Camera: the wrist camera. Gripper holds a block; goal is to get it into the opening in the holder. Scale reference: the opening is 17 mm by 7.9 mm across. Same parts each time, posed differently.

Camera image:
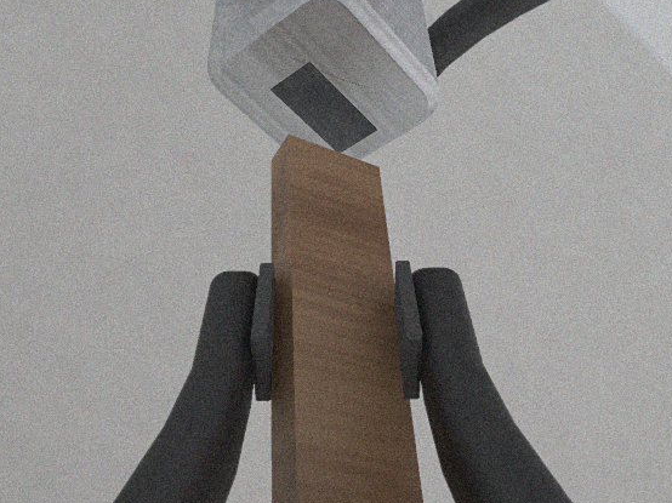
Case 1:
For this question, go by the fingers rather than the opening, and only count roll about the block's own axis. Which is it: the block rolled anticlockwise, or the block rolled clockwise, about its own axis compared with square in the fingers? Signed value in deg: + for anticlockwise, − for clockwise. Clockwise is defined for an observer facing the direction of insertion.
-29
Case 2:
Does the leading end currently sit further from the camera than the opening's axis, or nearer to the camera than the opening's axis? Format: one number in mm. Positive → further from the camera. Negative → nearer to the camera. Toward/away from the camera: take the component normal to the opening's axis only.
0
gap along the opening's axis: 12 mm

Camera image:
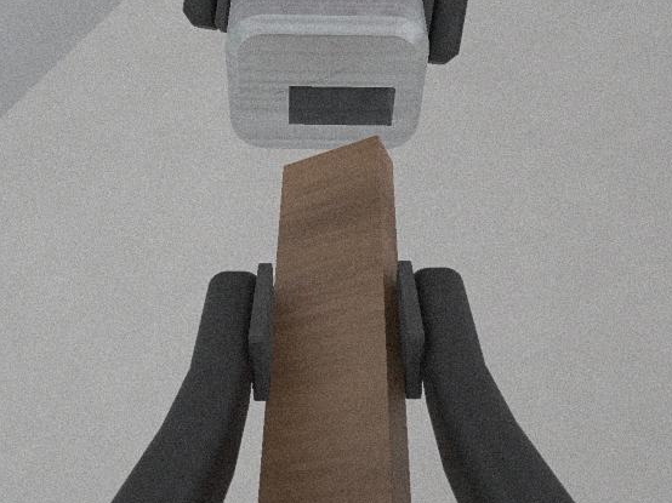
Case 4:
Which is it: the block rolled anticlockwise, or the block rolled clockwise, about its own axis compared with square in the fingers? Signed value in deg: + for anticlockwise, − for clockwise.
23
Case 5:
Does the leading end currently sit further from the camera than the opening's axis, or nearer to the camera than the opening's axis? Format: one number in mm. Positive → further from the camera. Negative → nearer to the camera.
-3
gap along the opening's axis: 17 mm

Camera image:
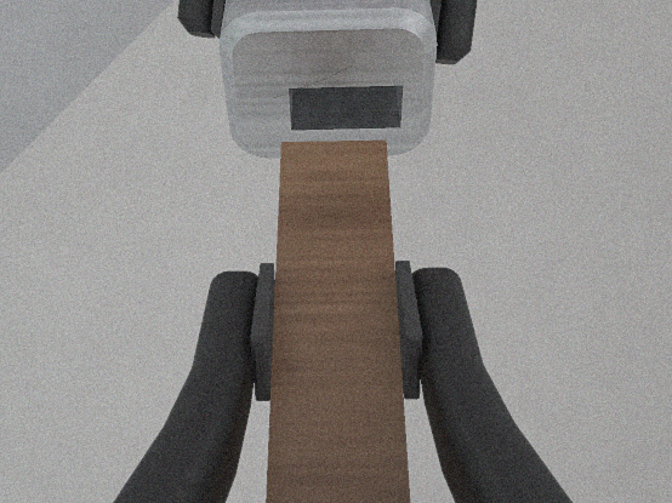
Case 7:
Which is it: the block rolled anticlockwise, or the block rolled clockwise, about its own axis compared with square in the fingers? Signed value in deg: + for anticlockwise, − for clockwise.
0
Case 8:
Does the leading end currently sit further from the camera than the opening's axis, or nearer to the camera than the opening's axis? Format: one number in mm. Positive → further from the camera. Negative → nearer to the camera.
0
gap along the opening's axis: 10 mm

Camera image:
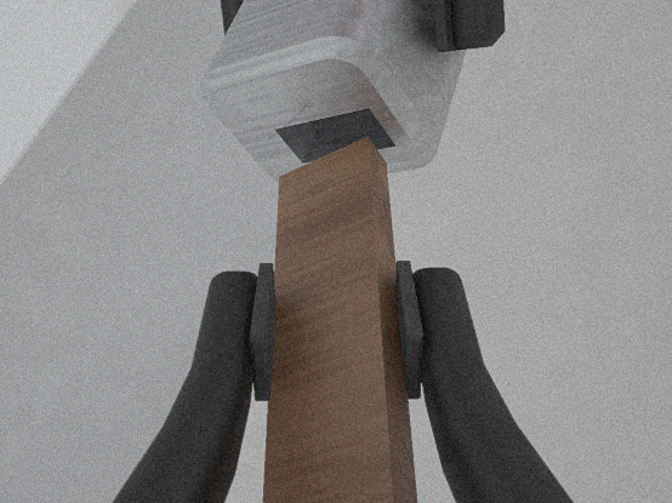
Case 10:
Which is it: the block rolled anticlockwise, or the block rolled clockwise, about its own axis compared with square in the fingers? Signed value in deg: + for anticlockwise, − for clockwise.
29
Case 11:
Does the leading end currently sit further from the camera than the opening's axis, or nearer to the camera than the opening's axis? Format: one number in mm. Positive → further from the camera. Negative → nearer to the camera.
2
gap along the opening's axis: 4 mm

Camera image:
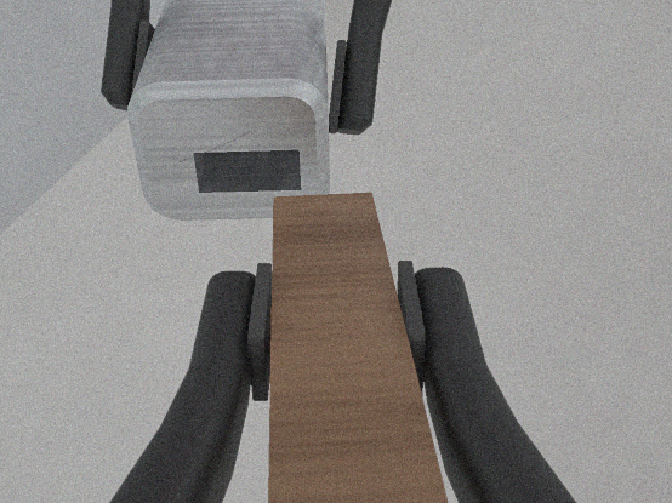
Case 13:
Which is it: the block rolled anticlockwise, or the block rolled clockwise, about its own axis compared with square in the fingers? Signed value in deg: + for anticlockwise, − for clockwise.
0
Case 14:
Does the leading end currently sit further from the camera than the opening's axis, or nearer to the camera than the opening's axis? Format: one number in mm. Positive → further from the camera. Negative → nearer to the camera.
-1
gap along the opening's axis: 11 mm

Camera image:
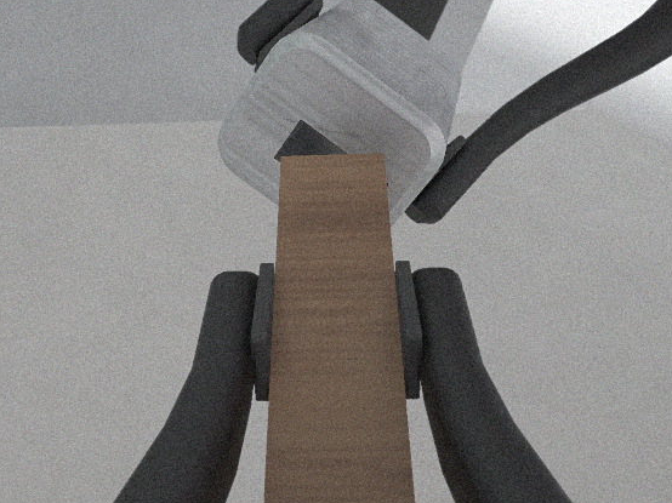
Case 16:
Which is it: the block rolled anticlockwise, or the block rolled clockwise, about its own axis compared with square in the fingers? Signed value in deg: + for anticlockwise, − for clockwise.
1
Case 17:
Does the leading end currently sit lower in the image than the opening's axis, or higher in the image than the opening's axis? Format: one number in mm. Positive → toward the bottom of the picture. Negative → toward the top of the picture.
-3
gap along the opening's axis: 8 mm

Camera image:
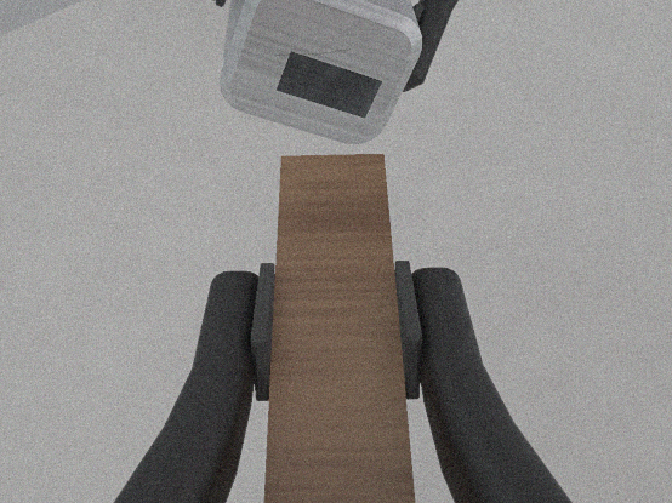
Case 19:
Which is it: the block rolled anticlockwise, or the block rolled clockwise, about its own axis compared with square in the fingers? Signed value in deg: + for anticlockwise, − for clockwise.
0
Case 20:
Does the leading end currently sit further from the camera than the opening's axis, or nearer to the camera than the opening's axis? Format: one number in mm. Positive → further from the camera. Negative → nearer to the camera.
-2
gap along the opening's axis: 29 mm
